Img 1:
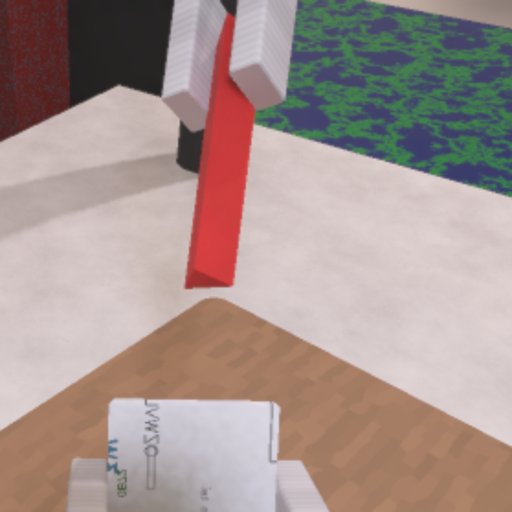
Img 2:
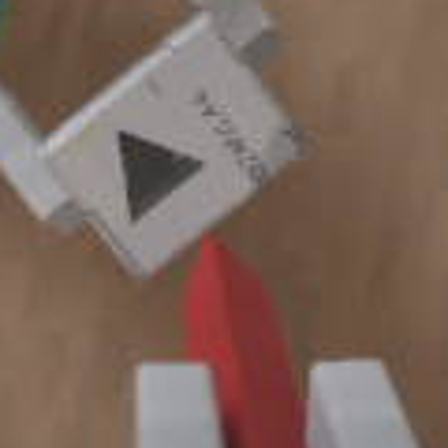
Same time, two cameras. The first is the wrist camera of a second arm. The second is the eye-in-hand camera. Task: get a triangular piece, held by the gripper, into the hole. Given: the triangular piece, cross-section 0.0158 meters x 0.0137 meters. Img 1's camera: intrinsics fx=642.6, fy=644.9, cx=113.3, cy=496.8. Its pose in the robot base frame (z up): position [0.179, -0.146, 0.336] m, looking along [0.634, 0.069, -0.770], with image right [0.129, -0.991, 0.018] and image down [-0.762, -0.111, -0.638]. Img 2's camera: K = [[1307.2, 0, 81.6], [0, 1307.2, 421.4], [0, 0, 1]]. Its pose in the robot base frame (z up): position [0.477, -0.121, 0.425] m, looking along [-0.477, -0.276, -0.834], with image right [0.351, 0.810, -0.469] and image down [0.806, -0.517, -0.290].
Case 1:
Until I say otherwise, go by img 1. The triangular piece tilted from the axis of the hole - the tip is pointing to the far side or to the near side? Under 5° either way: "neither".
Near side

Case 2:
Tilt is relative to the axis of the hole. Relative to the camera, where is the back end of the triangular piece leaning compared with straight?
Away from the camera

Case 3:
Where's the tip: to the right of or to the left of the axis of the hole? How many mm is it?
2.3 mm left

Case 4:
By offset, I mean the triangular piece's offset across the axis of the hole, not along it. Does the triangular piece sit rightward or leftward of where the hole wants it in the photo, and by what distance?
Leftward, 2.3 mm

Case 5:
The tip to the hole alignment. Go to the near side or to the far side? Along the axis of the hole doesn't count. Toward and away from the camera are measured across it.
Near side

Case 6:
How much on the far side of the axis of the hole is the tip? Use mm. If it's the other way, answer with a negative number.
17.4

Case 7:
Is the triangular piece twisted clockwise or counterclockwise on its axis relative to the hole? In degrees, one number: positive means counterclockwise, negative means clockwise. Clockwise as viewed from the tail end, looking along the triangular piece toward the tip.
-26

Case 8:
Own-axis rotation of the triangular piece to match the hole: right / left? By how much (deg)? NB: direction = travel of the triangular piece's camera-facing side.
26° right

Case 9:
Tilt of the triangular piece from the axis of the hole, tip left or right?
Left

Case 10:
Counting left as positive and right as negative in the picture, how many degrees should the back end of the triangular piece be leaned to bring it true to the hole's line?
5°

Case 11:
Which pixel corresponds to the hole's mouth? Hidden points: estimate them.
[207, 402]

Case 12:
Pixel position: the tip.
[203, 281]

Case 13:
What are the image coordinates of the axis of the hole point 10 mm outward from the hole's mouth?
[208, 366]

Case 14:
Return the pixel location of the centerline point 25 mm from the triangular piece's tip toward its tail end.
[214, 201]

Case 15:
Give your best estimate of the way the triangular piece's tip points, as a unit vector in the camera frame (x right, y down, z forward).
[-0.13, 0.99, -0.05]

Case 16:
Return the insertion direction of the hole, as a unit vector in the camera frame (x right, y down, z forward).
[-0.02, 0.99, 0.11]

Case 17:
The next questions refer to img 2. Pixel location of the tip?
[218, 275]

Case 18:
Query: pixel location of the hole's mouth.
[151, 172]

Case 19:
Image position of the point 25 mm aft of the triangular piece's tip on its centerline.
[231, 336]

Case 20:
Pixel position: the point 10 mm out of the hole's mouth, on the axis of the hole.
[153, 179]

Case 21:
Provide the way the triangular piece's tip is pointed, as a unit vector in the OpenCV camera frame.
[0.01, -0.49, 0.87]

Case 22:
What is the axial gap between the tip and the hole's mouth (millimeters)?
36.4

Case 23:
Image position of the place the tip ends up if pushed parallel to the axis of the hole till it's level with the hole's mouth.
[205, 240]

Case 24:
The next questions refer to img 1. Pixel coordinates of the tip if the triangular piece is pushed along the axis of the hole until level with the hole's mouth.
[199, 404]
